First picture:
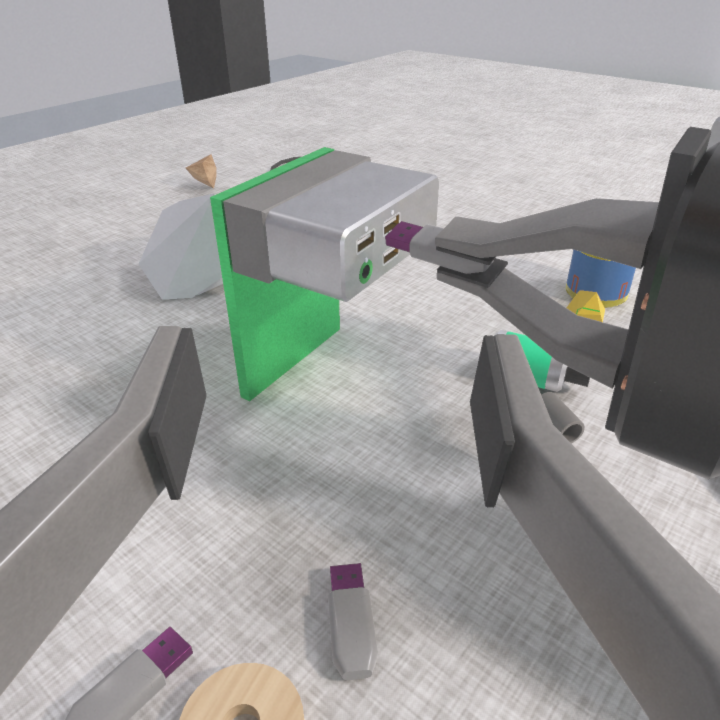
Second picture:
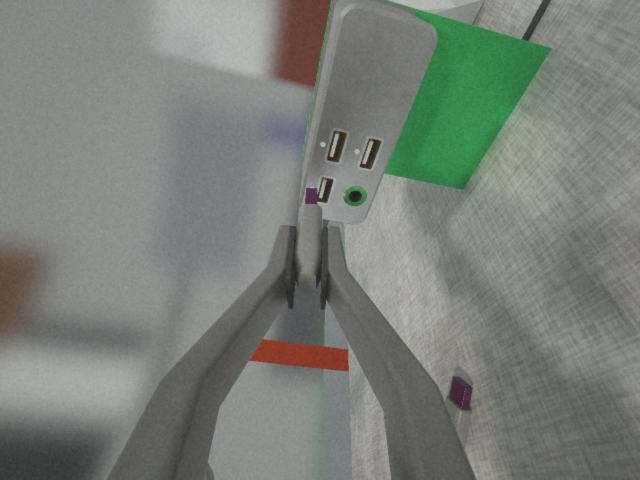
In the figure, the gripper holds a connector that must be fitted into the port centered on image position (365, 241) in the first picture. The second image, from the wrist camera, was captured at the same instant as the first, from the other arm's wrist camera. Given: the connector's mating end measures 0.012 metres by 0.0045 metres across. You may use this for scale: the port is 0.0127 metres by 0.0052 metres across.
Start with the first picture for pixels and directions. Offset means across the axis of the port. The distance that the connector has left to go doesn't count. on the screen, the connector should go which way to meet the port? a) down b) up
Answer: a
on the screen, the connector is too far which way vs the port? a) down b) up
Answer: b
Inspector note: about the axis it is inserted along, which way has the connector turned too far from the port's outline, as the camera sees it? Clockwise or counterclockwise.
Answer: counterclockwise
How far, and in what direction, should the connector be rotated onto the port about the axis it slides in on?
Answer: 11 degrees clockwise
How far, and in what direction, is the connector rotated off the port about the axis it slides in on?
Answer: 11 degrees counterclockwise
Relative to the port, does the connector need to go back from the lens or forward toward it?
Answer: Back from the lens, 1.1 mm.
